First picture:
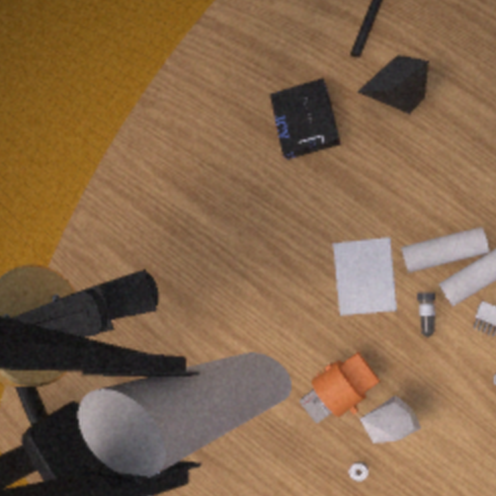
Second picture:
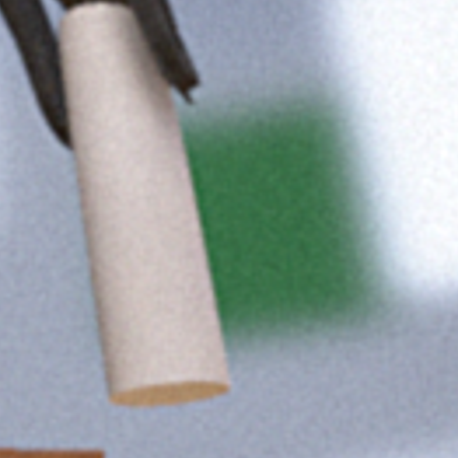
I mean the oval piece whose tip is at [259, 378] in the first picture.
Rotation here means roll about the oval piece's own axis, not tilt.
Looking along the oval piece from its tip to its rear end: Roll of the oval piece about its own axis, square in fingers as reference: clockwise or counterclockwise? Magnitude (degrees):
counterclockwise, 21°
